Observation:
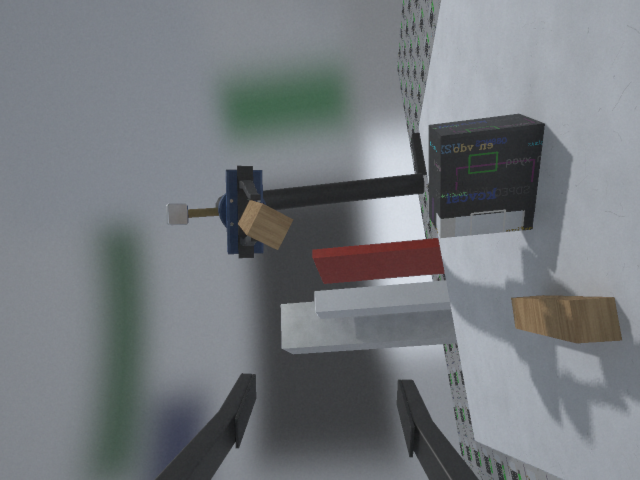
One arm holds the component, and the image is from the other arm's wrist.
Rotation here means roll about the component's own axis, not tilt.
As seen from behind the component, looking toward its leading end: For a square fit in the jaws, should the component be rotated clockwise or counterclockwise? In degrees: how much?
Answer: 27° clockwise

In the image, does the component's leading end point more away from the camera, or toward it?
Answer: toward

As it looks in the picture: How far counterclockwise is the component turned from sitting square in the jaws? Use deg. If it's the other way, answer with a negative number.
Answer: -27

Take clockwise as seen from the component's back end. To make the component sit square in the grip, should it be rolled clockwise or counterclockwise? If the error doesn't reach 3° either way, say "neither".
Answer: clockwise
